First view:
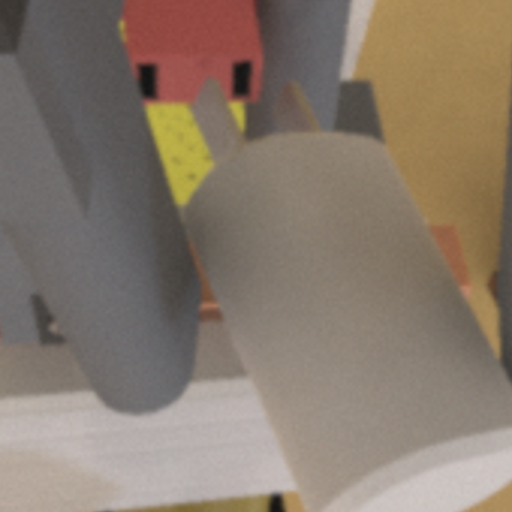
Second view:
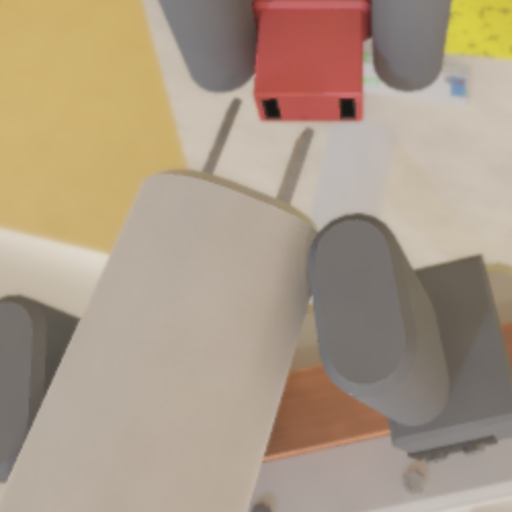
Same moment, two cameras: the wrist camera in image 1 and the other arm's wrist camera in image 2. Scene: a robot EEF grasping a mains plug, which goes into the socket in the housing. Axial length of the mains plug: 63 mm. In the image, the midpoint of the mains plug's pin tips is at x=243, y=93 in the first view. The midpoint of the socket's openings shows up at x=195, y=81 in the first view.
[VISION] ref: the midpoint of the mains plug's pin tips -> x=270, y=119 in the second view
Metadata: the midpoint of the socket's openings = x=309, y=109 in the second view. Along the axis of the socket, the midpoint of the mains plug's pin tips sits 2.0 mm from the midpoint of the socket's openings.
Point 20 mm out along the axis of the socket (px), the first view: x=208, y=200
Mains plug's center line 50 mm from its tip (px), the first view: x=391, y=403
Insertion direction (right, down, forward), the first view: [-0.18, -0.86, 0.49]
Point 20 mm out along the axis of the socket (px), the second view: x=304, y=226
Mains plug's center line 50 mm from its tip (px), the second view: x=147, y=450
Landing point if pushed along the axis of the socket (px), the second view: x=271, y=108
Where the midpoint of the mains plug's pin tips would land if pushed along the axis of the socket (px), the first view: x=241, y=81

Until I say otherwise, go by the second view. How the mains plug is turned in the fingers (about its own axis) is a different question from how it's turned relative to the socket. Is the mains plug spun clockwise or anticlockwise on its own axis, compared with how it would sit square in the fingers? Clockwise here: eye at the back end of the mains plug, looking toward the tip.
Clockwise

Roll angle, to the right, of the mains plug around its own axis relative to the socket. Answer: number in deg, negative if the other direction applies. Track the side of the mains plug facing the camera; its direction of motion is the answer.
22

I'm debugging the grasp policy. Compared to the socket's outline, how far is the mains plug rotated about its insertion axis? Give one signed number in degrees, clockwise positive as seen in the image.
22°

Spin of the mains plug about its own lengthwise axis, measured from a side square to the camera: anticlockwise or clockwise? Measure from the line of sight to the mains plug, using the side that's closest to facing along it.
Clockwise

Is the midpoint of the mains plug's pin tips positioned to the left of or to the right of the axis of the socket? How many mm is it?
Left, 6.4 mm

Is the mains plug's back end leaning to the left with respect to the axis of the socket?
Yes

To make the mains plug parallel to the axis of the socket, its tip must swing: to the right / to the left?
Left

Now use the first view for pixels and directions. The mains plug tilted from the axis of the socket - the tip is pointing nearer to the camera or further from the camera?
Nearer

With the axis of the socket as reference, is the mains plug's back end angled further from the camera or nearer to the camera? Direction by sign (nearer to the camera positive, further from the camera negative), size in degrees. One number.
-3
